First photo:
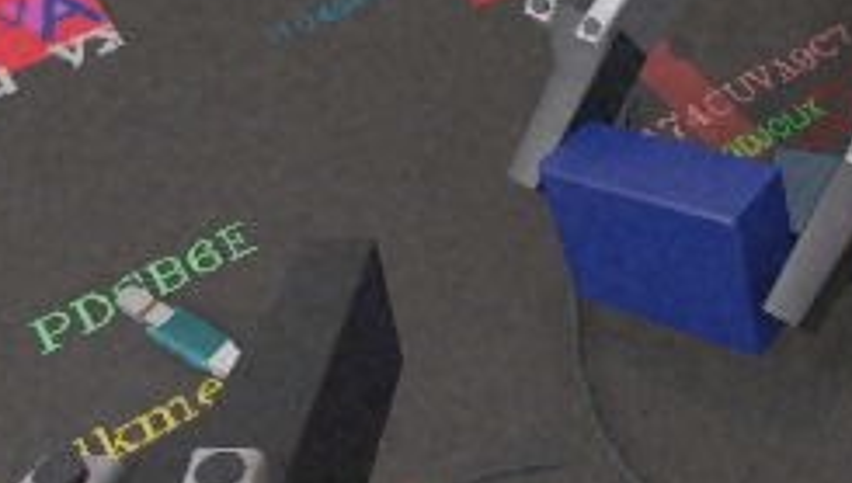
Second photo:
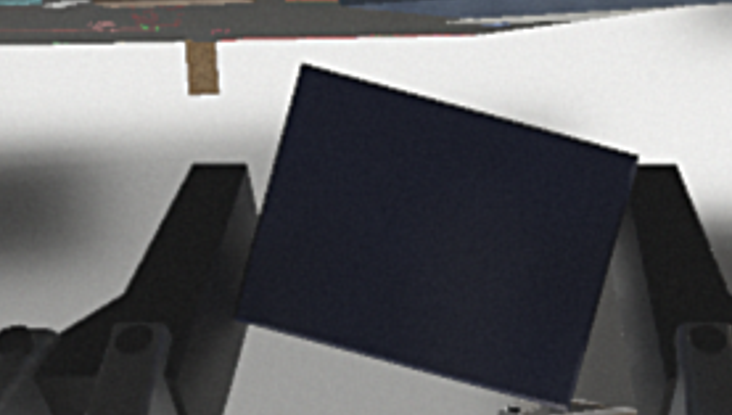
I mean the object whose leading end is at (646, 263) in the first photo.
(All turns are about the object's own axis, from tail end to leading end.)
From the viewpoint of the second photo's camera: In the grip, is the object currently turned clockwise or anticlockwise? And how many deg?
15.4 degrees clockwise
